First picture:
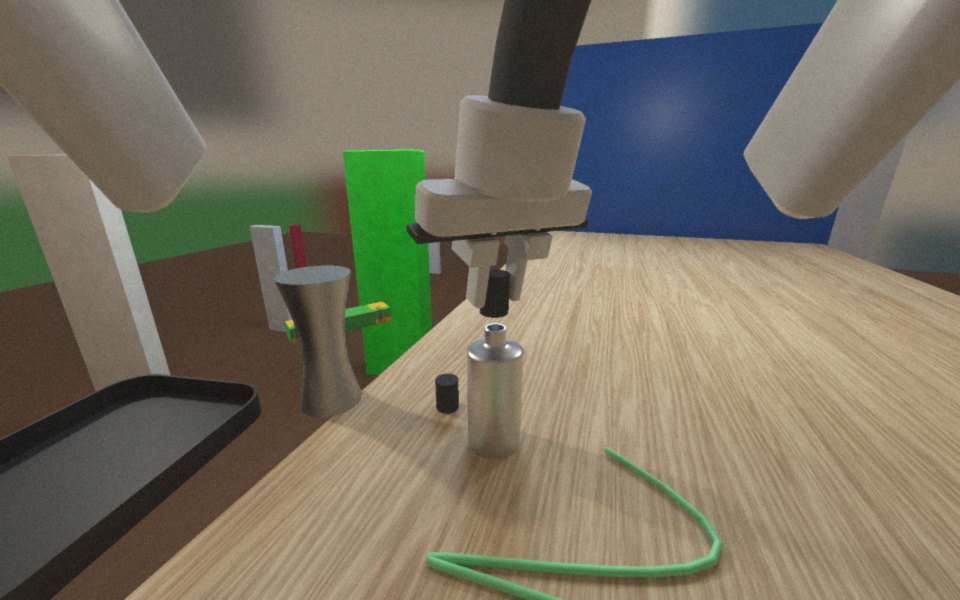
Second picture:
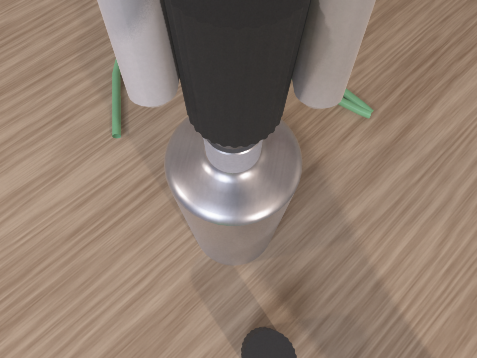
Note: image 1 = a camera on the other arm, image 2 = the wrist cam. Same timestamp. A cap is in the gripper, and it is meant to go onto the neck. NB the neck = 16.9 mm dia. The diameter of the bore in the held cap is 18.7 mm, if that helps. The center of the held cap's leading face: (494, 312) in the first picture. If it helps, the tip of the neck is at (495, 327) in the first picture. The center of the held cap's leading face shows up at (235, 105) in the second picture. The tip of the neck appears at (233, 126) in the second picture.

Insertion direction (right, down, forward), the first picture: [0.00, 0.94, 0.33]
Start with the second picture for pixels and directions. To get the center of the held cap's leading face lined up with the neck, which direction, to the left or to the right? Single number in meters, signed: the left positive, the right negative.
0.0005
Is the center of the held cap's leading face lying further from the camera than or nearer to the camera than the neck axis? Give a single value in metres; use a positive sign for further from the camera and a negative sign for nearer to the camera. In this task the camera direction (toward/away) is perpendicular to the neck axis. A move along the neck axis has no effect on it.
-0.0018
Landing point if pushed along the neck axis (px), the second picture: (234, 132)
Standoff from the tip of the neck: 0.0120 m
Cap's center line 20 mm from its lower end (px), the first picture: (494, 287)
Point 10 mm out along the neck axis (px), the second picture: (233, 104)
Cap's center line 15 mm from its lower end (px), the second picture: (235, 57)
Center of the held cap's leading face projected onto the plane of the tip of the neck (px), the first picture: (493, 326)
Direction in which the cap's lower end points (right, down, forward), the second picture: [-0.02, 0.40, 0.91]
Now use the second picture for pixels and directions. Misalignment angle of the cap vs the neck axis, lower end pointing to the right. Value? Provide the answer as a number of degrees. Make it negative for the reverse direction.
-1
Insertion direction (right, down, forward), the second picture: [-0.01, 0.38, 0.92]
